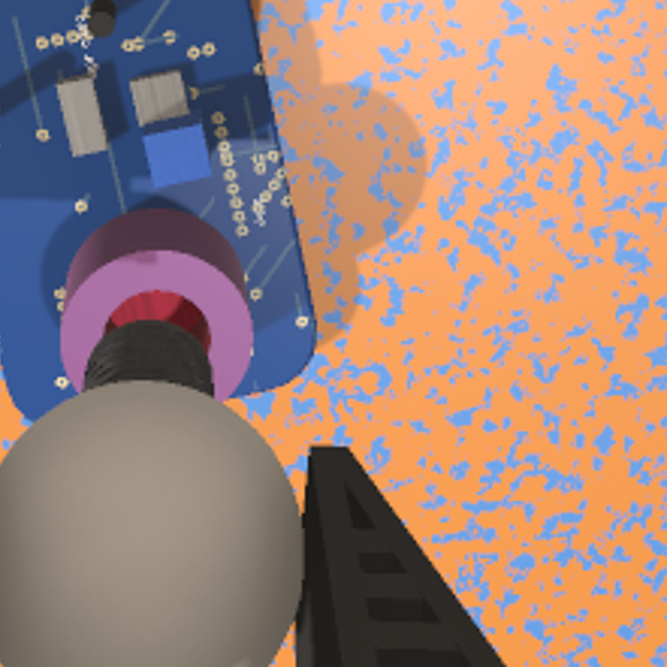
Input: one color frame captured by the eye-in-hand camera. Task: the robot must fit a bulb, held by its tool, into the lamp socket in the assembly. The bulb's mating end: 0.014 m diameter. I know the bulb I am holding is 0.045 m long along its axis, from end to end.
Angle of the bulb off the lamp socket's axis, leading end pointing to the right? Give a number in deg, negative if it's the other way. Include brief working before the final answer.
Leading end at [148, 376]
30 mm back along its center line: [139, 545]
If it were straight, that would be at [150, 544]
The difference has a component of 10.4 px to the left
At about 11.6 px/mm, that's 10.4 / 11.6 = 0.9 mm
Its back end leans asin(0.9 / 30) = 2° that way, so its leading end points to the right
So: 2
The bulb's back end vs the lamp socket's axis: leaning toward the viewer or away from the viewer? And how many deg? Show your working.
If it were straight, the bulb would be seen about 28° from end-on
It's seen about 28° from end-on
Its back end leans 28 - 28 = 0°
So: 0 degrees
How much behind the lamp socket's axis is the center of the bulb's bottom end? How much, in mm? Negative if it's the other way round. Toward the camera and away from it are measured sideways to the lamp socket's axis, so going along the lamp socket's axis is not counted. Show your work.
Leading end at [148, 376], lamp socket at [156, 340]
Gap along the axis ≈ 41.9 mm
Pushed straight in, it lands at [147, 223]
Its miss has a component of 116.9 px toward the viewer
Scale that way ≈ 6.93 px/mm
Offset = 116.9 / 6.93 = 16.9 mm
So: -16.9
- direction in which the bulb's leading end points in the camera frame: [-0.04, -0.22, 0.97]
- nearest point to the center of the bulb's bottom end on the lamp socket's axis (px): [160, 518]
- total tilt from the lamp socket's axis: 2 degrees
